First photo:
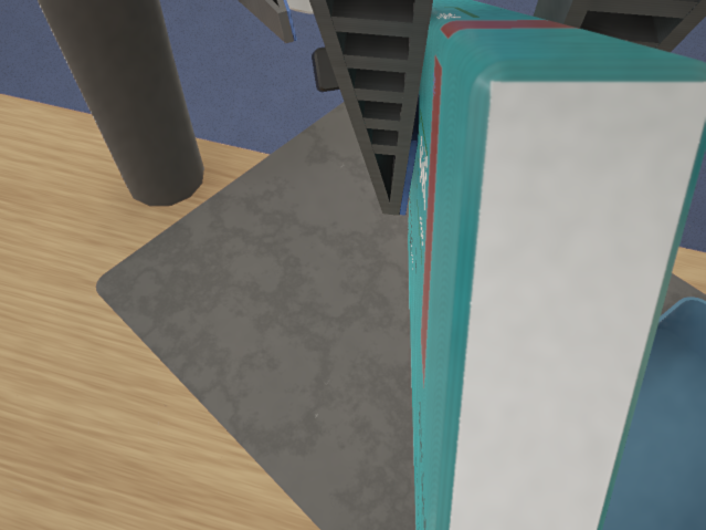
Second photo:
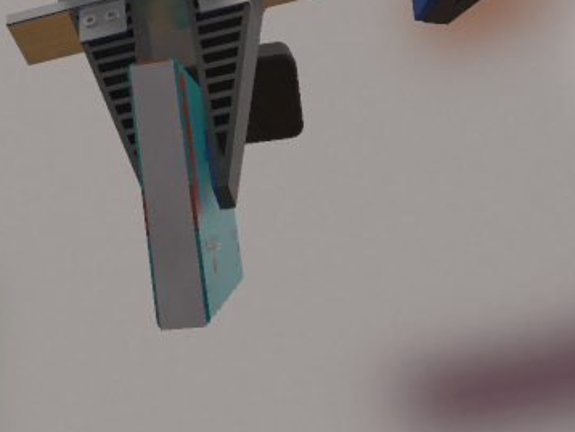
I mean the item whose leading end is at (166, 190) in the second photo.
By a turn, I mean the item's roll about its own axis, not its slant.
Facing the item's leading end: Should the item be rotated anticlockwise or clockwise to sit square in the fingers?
Anticlockwise

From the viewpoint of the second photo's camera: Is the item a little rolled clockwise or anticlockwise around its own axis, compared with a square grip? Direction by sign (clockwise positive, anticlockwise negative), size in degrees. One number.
5

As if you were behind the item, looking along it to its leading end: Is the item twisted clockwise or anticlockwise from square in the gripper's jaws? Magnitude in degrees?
5° anticlockwise
